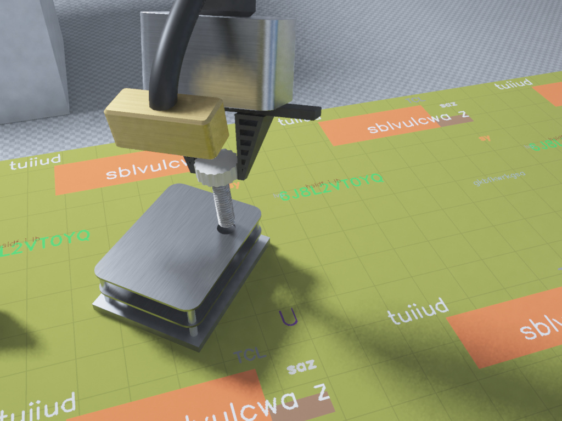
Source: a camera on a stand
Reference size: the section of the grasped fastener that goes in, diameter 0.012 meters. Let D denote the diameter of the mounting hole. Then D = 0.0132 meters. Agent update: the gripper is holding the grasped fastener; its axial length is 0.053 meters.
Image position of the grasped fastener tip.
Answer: (227, 222)
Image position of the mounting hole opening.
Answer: (226, 227)
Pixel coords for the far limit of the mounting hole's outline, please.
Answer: (225, 221)
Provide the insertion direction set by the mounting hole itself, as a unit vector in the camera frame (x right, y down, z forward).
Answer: [-0.02, 0.74, 0.67]
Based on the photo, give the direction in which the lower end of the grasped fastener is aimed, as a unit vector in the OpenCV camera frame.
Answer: [0.07, 0.76, 0.65]
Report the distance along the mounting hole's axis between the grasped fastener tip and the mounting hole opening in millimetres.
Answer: 3 mm
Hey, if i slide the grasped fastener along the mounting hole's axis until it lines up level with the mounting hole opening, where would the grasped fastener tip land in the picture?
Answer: (227, 225)
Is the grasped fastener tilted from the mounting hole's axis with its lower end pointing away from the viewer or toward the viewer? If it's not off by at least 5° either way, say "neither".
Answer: neither
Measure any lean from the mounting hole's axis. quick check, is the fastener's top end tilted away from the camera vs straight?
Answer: yes
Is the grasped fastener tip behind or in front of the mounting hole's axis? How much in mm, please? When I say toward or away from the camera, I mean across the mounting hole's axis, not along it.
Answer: behind, 2 mm
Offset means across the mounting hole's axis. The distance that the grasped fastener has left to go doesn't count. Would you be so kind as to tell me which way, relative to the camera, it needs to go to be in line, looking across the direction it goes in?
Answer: Toward the camera
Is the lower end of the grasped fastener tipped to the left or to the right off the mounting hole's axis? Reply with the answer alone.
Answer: right
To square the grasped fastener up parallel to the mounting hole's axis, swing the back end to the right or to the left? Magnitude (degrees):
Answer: right, 5°
